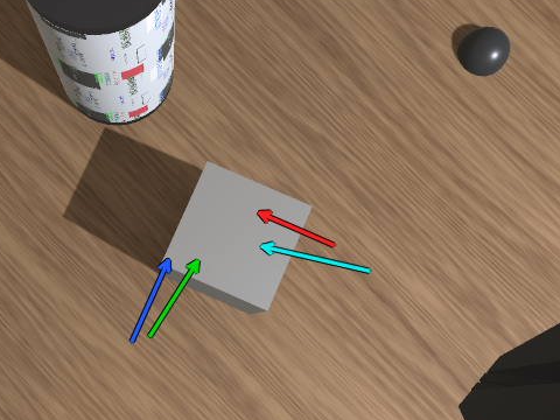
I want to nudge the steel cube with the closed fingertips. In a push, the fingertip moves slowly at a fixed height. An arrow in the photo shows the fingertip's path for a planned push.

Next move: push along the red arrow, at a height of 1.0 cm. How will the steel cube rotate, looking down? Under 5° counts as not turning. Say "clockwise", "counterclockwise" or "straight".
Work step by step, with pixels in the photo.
The push goes from (333, 244) to (259, 213).
In the photo, it goes mostly left.
The center of mass is at (230, 244). Projected to the push's height, it's at (226, 249).
The push's line passes above the center of mass.
Pushing left, above the center of mass, turns it counterclockwise.
Answer: counterclockwise
